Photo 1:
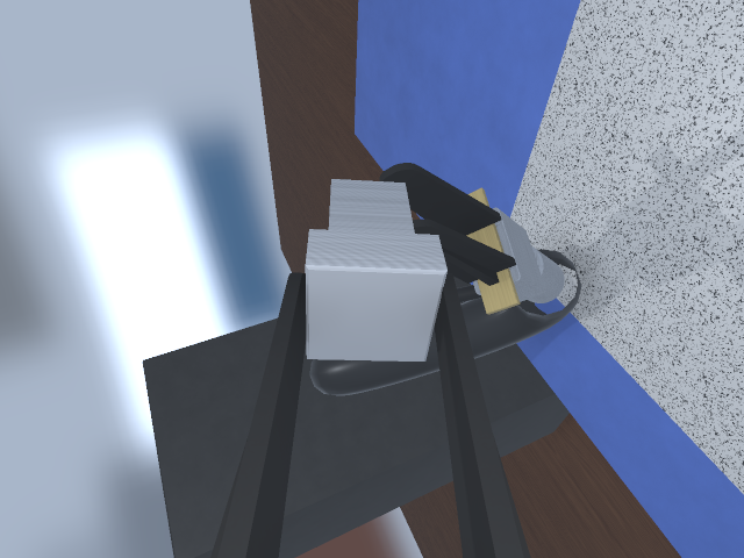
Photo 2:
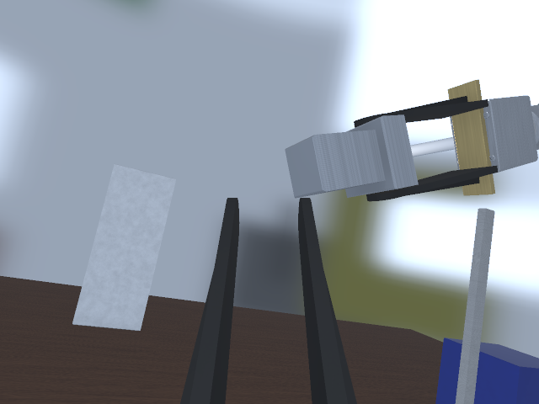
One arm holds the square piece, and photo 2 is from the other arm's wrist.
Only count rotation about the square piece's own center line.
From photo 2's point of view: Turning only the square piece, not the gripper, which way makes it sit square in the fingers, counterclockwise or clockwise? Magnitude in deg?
clockwise, 4.5 degrees
